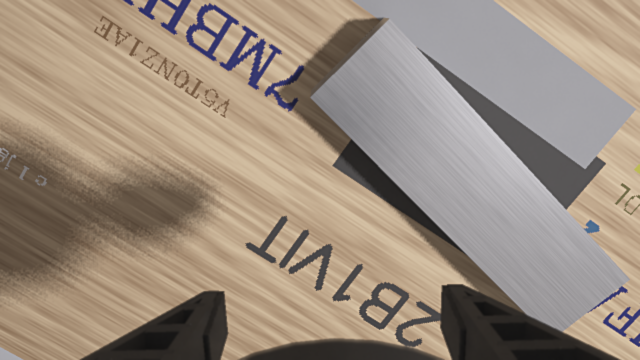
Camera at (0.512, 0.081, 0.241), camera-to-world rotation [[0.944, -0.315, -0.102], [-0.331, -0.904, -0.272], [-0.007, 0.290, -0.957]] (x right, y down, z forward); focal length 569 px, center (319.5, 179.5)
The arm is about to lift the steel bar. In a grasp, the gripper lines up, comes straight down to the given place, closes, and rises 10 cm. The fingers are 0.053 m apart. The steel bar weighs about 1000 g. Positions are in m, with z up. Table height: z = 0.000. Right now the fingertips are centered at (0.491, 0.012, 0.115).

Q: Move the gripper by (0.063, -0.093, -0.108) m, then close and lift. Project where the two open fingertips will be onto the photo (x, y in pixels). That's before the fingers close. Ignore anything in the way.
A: (466, 321) and (582, 318)

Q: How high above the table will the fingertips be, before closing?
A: 0.007 m

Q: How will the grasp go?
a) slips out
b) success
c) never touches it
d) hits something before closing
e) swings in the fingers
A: a

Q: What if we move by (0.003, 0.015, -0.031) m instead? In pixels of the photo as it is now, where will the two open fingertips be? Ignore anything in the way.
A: (232, 212) and (414, 207)

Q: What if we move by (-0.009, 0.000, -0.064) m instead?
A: (233, 228) and (381, 223)

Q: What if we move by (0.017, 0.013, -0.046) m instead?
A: (285, 188) and (453, 183)

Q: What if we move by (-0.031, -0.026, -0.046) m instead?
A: (192, 333) and (346, 329)

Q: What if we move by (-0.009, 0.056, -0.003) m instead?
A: (101, 109) and (333, 102)

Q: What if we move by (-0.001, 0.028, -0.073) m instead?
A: (227, 141) and (375, 137)

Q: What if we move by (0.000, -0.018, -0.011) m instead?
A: (258, 348) and (451, 343)
